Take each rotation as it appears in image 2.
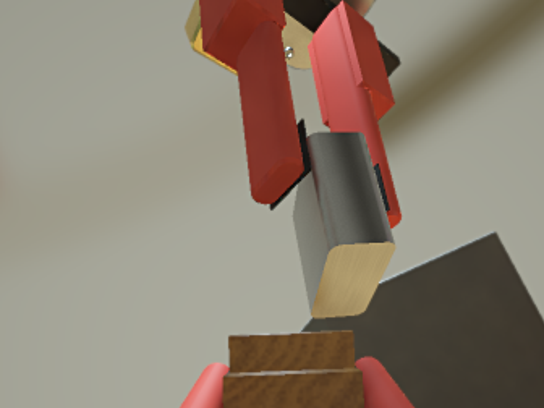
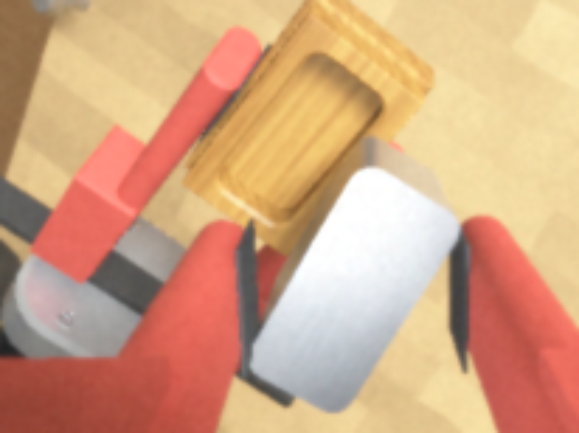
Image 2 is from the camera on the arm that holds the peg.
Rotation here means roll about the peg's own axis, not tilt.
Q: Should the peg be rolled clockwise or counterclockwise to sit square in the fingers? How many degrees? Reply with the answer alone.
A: counterclockwise, 32°
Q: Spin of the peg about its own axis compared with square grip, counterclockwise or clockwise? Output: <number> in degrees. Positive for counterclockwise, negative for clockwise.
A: -32
